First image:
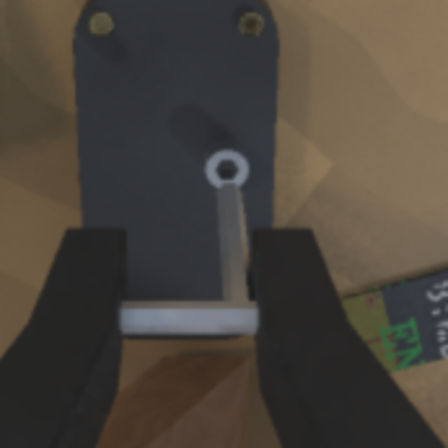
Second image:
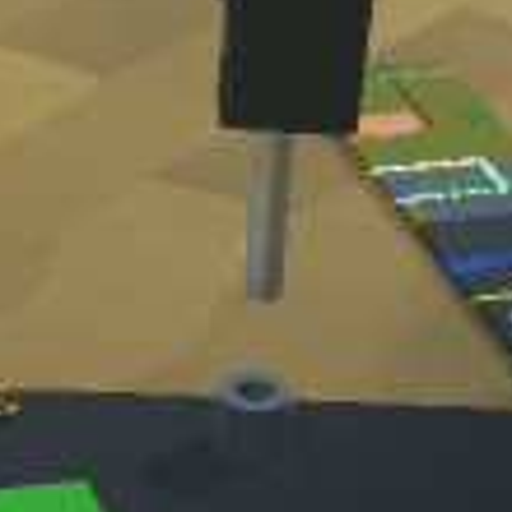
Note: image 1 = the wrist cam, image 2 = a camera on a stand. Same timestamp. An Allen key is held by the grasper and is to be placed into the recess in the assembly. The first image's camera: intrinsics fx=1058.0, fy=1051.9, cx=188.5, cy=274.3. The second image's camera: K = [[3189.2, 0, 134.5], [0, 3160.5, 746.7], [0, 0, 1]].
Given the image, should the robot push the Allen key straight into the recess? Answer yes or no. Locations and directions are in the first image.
Yes. It's lined up and straight, so guide it straight in.
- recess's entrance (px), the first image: [227, 170]
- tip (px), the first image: [229, 192]
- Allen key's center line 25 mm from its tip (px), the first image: [234, 249]
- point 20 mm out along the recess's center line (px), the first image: [230, 210]
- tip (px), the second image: [261, 294]
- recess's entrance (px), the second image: [254, 390]
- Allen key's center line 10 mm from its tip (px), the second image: [267, 206]
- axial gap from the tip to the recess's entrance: 11 mm
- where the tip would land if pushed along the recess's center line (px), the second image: [254, 390]
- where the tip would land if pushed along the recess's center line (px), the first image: [227, 170]
